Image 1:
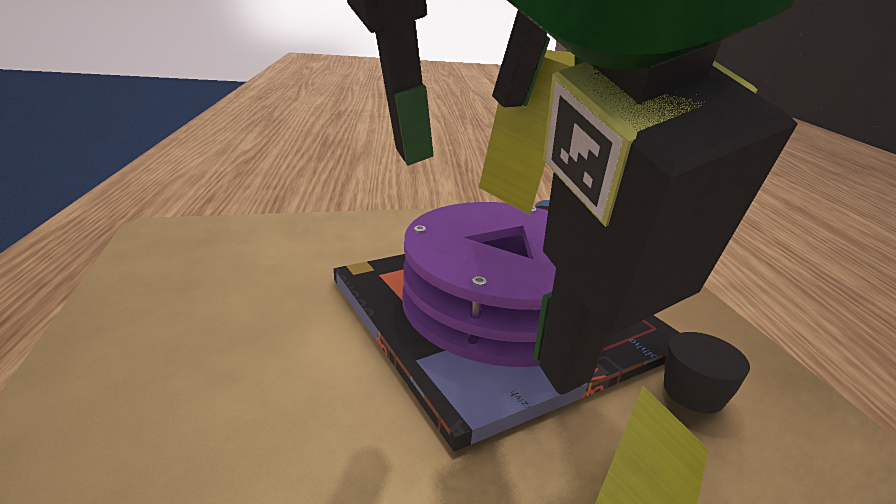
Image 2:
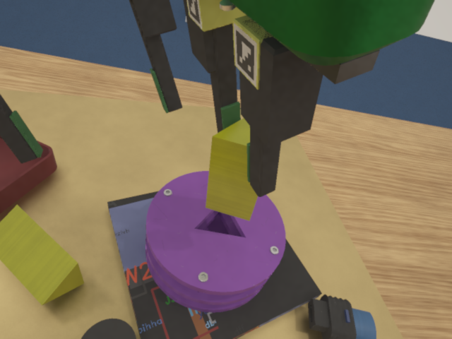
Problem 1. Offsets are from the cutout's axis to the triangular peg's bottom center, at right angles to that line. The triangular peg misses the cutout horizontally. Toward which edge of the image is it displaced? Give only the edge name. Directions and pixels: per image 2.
right
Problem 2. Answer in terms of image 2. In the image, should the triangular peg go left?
Yes
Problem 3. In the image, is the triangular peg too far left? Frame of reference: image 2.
No
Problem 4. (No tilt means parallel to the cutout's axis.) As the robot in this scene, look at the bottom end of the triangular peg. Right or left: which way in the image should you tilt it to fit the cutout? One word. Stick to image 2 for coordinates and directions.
left
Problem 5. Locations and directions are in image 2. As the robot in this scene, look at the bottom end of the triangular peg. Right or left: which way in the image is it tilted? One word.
right
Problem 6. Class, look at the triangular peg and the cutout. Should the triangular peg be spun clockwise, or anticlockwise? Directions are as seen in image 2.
anticlockwise
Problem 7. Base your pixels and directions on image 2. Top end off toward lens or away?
toward
